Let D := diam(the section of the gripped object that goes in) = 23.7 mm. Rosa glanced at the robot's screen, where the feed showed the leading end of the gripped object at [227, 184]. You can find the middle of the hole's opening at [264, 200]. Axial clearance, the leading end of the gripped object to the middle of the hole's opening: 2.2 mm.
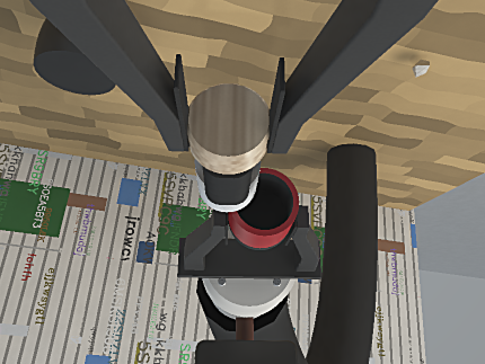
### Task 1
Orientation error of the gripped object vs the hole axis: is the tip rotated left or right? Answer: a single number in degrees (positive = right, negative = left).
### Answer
0
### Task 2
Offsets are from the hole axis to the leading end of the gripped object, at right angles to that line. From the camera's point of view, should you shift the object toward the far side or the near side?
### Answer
The near side
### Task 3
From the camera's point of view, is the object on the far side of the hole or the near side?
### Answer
The far side
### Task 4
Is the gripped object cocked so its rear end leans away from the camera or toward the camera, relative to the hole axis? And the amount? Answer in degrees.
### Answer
0°
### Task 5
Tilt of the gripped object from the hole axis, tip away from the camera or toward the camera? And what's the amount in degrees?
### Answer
0°
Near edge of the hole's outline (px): [260, 229]
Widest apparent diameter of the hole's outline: 59 px
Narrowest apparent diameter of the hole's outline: 56 px
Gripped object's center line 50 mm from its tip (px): [228, 134]
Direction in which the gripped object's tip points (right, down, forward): [-0.05, 0.41, 0.91]
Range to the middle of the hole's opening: 20.4 cm
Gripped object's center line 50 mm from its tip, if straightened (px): [228, 134]
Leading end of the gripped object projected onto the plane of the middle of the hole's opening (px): [227, 186]
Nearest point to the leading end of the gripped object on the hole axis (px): [264, 199]
